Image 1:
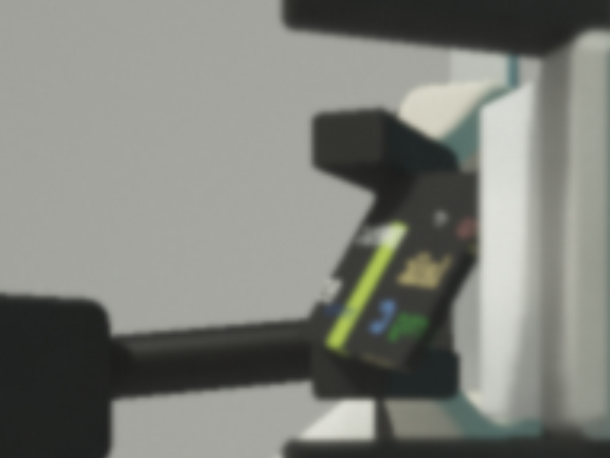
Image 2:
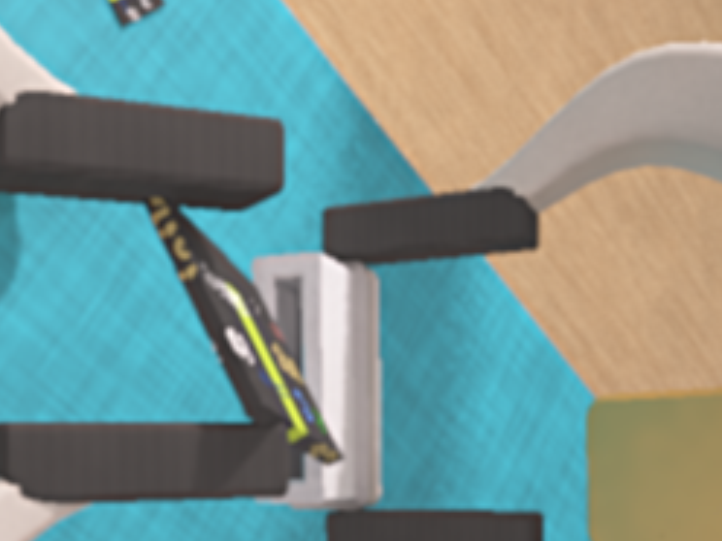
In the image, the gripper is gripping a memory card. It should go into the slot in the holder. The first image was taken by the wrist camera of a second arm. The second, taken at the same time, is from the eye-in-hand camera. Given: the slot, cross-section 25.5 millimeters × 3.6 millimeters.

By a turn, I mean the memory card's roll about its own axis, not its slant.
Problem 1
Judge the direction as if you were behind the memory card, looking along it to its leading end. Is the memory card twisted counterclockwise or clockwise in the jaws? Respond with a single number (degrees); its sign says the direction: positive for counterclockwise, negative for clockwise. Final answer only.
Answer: +28
